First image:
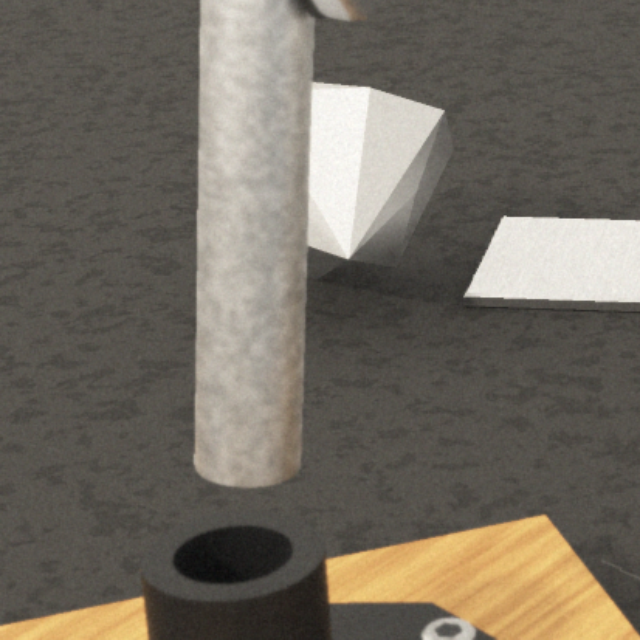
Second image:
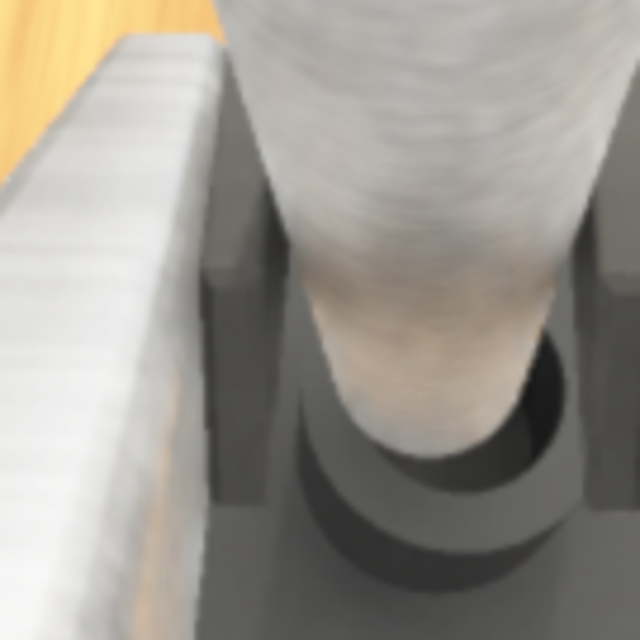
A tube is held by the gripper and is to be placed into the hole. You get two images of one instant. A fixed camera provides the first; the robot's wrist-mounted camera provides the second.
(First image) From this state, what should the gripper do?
Swing the tube's back end 6° to the left, pivoting on its leading end. Move the tube 0.2 cm to the left and 0.2 cm away from the viewer. Then push it straight in.
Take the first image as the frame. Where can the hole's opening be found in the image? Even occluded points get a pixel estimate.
x=233, y=554
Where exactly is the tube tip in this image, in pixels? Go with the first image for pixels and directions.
x=247, y=464
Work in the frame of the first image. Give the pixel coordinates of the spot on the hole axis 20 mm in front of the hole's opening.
x=218, y=392
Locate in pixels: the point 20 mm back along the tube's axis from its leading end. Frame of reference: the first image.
x=251, y=293
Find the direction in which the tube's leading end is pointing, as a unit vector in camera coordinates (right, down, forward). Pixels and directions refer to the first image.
[-0.08, 0.94, 0.33]
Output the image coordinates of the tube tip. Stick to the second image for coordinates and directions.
x=428, y=358
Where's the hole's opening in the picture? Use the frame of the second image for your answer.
x=462, y=388
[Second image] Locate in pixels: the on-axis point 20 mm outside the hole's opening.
x=489, y=325
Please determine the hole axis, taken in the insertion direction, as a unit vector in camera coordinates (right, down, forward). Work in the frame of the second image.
[-0.05, 0.32, 0.95]
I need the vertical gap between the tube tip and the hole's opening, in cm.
1.2
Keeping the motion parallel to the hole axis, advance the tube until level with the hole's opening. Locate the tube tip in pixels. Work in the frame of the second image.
x=417, y=392
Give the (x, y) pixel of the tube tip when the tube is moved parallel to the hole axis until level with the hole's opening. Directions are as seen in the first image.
x=256, y=558
